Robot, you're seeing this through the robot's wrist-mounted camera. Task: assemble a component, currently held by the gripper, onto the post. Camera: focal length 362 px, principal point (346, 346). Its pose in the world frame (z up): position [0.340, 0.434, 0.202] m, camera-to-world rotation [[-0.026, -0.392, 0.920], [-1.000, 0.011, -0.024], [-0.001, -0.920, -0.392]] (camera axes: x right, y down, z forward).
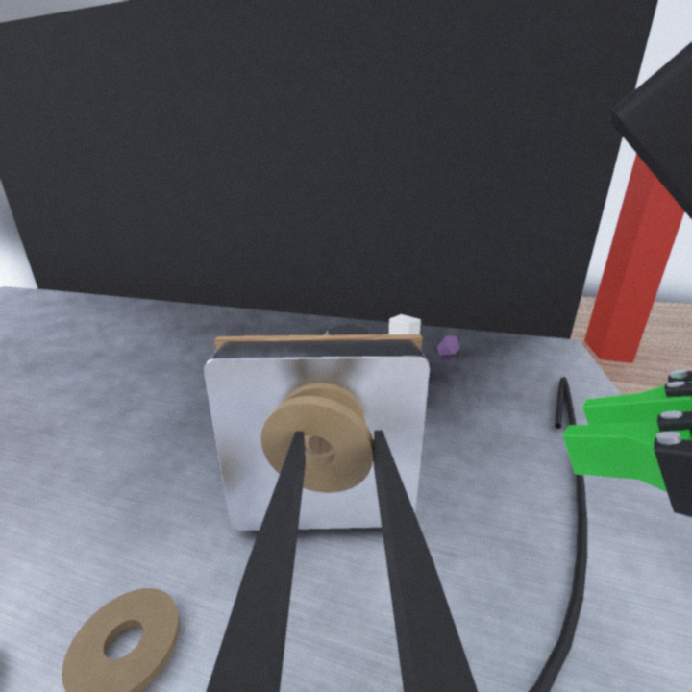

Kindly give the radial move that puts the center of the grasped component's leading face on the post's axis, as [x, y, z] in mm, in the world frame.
[0.0, 0.8, -17.0]

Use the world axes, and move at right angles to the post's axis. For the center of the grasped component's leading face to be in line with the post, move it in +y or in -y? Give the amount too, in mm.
+y, 0.8 mm

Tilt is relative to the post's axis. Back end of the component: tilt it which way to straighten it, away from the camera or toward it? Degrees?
Toward the camera, 5°

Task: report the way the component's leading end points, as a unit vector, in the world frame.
[0.97, -0.22, 0.07]

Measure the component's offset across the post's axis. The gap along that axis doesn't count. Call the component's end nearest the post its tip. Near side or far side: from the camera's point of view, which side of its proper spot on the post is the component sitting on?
Near side

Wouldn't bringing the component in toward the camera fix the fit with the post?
No

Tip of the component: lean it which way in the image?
Left

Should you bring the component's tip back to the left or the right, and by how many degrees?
The left, 12°

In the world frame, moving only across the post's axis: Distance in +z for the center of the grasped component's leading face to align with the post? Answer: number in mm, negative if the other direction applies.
-17.0

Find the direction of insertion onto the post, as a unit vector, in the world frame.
[1.00, 0.00, 0.00]
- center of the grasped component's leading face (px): (318, 442)
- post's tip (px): (319, 444)
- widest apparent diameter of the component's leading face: 112 px
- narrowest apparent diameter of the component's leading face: 83 px
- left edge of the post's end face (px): (307, 443)
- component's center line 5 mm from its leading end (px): (315, 450)
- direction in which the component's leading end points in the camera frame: [0.19, -0.45, 0.87]
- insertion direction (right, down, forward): [-0.03, -0.39, 0.92]
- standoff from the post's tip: 20.3 mm
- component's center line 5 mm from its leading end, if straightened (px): (318, 449)
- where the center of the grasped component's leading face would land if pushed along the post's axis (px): (320, 415)
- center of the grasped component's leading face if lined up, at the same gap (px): (318, 473)
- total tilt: 13°
